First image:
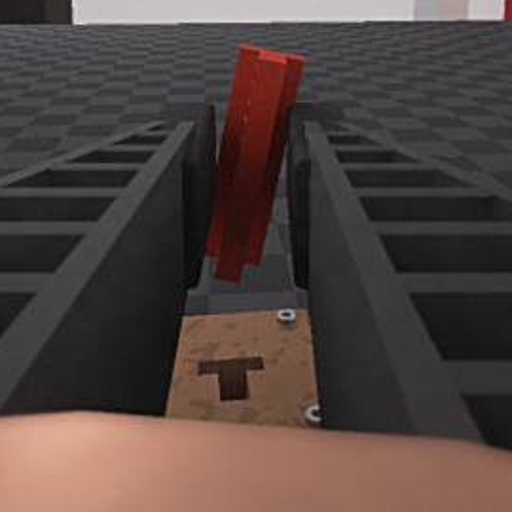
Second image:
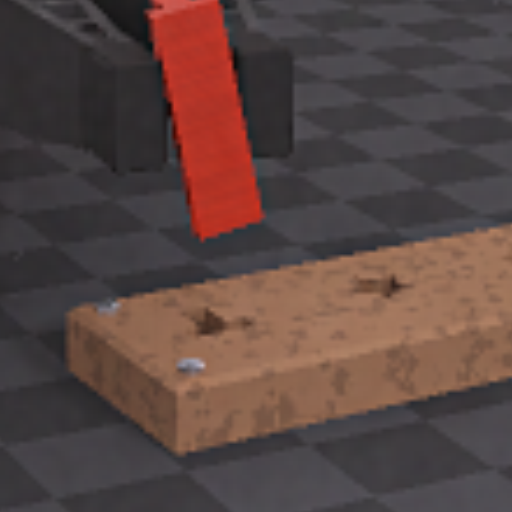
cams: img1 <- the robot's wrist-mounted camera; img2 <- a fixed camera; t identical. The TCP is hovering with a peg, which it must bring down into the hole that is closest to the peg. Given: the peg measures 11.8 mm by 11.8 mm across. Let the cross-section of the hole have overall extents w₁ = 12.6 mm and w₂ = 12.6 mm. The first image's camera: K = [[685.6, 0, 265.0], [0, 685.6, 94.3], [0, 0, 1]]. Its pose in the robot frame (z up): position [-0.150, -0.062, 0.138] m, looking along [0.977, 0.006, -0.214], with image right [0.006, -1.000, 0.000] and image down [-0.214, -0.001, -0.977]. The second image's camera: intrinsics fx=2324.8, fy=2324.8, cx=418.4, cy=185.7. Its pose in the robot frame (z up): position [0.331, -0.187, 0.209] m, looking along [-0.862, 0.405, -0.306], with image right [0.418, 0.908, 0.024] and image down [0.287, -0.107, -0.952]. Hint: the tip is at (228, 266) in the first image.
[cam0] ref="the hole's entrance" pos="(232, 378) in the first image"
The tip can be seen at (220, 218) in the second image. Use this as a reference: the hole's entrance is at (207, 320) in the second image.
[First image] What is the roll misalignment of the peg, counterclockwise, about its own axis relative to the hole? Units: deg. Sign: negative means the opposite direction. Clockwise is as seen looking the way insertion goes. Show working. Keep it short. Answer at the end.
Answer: Across its tip, its midline runs from (197, 260) to (259, 272)
Matched to the hole, that would run from (197, 262) to (259, 270)
So it's rolled about 8° clockwise
Answer: -8
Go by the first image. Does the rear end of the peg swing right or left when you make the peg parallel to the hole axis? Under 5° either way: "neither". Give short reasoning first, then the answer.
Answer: Tip at (228, 266)
30 mm back along its center line: (260, 113)
If it were straight, that would be at (226, 110)
The difference has a component of 33.9 px right
At about 5.64 px/mm, that's 33.9 / 5.64 = 6.0 mm
Its rear end leans asin(6.0 / 30) = 12° that way, so its tip points left
Answer: Left
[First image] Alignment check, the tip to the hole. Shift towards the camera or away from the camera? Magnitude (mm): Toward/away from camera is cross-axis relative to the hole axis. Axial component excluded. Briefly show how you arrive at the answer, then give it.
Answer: The first image: tip at (228, 266), hole at (232, 378)
The second image: tip at (220, 218), hole at (207, 320)
Let g be the gap along the axis, d the offset away from the first image's camera, and s the offset to the right in the first image
s ≈ -0.6 mm
In the first image it looks 19.4 mm out along the axis: 0.82 g + 0.57 d = 19.4
In the second image it looks 17.7 mm out along the axis: 0.93 g - 0.33 d - 0.14 s = 17.7
Solving: g = 20.5 mm, d = 4.5 mm
Answer: Towards, 4.5 mm
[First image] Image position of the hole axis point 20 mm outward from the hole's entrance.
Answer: (231, 280)
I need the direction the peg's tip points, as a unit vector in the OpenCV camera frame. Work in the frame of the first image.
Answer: [-0.20, 0.96, 0.21]
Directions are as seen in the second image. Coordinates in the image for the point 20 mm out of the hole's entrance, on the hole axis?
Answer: (206, 214)
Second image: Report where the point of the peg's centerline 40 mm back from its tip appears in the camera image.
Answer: (175, 3)
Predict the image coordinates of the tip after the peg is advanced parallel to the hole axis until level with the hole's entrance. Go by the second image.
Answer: (220, 328)
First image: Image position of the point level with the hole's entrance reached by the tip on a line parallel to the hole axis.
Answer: (229, 364)
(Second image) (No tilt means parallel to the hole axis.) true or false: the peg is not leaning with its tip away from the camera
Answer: false
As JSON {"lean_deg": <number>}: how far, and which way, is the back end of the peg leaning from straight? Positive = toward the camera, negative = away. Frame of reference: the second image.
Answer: {"lean_deg": 4}
